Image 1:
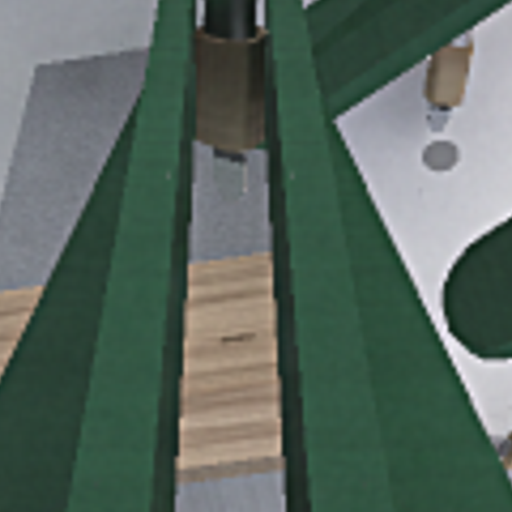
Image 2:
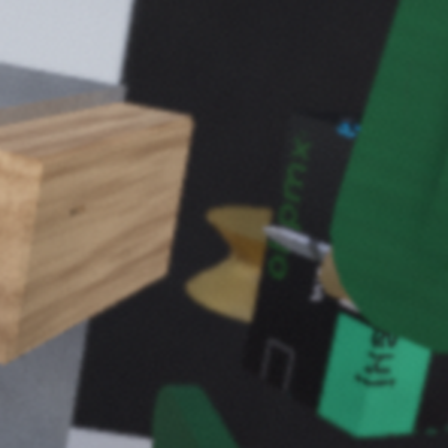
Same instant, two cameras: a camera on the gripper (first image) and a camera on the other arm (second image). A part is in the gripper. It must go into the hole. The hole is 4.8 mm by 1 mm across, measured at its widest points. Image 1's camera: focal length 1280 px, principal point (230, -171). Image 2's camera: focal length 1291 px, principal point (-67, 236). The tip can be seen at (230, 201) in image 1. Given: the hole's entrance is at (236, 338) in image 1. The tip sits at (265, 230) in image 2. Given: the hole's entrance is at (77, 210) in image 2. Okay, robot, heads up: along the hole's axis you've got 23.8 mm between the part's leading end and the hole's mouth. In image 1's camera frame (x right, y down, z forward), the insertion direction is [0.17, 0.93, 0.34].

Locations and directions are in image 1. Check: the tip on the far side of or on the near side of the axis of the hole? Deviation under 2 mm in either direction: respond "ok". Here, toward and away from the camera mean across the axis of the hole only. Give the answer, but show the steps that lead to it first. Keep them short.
Image 1: tip at (230, 201), hole at (236, 338)
Image 2: tip at (265, 230), hole at (77, 210)
Let g be the gap along the axis, d the offset away from image 1's camera, and s the offset to the right in image 1
s ≈ 2.7 mm
In image 1 it looks 15.3 mm out along the axis: 0.75 g + 0.66 d - 0.01 s = 15.3
In image 2 it looks -2.7 mm across the axis (down is positive): 0.94 d + 0.35 s = -2.7
Solving: g = 23.8 mm, d = -3.9 mm
Answer: near side
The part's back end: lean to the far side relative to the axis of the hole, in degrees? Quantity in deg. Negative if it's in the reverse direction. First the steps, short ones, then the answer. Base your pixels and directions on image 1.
If it were straight, the part would be seen about 54° from end-on
It's seen about 60° from end-on
Its back end leans 60 - 54 = 6° to the far side, so its tip points to the near side
Answer: 6
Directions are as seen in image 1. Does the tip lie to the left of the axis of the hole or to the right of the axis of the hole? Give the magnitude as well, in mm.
right, 2.7 mm
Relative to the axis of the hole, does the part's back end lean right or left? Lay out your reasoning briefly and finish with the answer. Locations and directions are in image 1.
Tip at (230, 201)
20 mm back along its center line: (230, 49)
If it were straight, that would be at (201, 60)
The difference has a component of 30.5 px right
At about 8.49 px/mm, that's 30.5 / 8.49 = 3.6 mm
Its back end leans asin(3.6 / 20) = 10° that way, so its tip points left
Answer: right
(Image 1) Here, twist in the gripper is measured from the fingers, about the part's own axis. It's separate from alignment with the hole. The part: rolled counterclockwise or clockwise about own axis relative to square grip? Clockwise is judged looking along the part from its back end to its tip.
clockwise
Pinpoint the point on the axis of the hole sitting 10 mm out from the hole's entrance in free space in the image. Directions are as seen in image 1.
(223, 276)
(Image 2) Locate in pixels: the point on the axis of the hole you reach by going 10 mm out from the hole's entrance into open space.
(153, 228)
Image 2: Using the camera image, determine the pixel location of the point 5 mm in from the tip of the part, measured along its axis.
(306, 246)
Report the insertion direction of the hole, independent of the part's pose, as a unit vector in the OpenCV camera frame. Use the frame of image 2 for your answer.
[-0.86, -0.23, 0.45]
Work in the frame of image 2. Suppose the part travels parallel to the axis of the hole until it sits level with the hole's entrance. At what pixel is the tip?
(71, 185)
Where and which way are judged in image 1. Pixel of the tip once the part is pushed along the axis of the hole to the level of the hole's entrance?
(261, 354)
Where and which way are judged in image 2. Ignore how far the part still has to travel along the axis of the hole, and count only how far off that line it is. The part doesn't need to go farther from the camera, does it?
Yes, it does.
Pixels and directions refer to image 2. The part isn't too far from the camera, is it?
No, it isn't.
